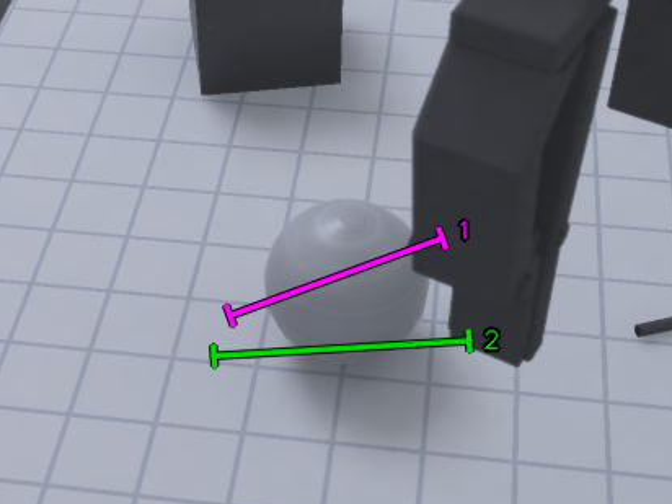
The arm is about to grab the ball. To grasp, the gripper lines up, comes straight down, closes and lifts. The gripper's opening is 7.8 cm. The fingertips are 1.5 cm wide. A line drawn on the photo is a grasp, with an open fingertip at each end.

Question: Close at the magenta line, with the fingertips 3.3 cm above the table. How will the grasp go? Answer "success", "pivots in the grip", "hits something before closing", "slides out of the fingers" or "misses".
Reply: success
